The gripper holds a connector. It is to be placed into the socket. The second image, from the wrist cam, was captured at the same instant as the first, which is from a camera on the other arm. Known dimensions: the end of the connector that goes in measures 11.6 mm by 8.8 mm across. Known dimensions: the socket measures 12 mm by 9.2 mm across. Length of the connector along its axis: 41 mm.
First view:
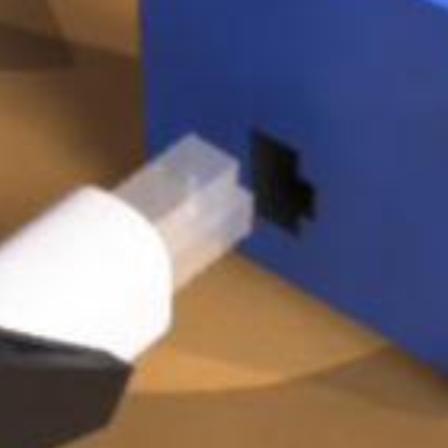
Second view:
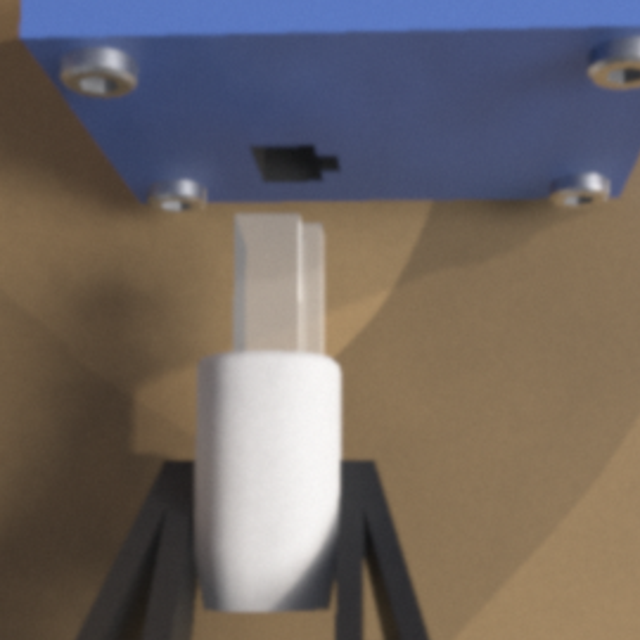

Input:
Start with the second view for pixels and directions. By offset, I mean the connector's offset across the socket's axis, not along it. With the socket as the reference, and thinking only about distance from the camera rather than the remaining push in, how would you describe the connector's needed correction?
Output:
Further from the camera

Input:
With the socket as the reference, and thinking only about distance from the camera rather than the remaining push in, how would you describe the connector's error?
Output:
Closer to the camera than the target

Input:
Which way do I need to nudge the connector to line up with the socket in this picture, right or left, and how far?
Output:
Right, 1.7 mm
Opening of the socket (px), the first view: [274, 182]
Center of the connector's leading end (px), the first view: [214, 187]
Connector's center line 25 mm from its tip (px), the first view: [53, 310]
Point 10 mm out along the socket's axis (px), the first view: [214, 228]
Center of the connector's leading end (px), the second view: [271, 228]
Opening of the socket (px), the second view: [288, 164]
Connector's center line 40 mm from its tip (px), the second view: [268, 603]
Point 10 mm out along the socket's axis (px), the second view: [287, 252]
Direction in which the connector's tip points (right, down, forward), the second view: [0.00, -0.99, 0.12]
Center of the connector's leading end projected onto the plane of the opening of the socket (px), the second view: [272, 152]
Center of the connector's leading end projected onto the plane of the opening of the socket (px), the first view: [265, 148]
